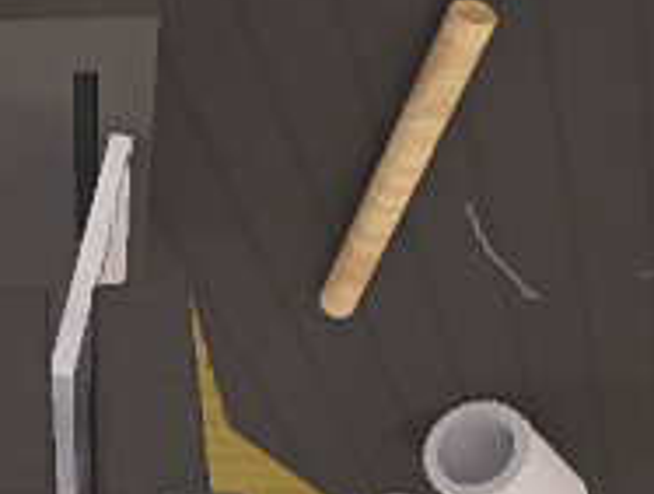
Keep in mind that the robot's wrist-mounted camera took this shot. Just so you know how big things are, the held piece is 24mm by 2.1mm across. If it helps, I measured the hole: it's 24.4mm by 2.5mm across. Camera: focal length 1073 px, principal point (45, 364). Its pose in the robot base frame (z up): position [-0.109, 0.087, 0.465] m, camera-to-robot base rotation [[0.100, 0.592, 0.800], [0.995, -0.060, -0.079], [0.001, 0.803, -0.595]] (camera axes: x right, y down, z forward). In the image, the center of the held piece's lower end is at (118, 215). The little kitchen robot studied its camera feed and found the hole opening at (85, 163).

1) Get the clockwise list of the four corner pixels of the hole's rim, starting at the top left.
(72, 72), (98, 71), (96, 240), (75, 240)
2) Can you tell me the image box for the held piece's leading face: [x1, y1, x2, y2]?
[108, 133, 131, 286]
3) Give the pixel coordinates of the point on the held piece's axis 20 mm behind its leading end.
(86, 351)
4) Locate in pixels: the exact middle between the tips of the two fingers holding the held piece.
(72, 367)
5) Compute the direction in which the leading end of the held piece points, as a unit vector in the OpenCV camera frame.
[0.21, -0.78, 0.58]
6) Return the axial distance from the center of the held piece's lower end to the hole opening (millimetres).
0.4
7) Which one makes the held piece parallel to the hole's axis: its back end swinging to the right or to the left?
right
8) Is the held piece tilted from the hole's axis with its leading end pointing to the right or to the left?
right
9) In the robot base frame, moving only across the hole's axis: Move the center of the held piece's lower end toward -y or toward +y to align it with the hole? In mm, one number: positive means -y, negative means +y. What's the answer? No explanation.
3.2
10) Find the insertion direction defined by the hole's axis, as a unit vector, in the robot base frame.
[0.00, 0.00, -1.00]
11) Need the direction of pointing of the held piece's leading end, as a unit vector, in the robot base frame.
[0.02, 0.21, -0.98]
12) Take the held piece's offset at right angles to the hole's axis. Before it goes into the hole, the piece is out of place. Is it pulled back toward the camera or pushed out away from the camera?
Pushed out
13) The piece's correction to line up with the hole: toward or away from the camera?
Toward
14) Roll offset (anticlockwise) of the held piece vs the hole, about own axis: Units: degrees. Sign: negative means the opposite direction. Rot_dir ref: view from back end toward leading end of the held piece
0
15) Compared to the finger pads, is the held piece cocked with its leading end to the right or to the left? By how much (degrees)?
12 degrees right
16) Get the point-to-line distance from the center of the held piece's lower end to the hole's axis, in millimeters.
8.5
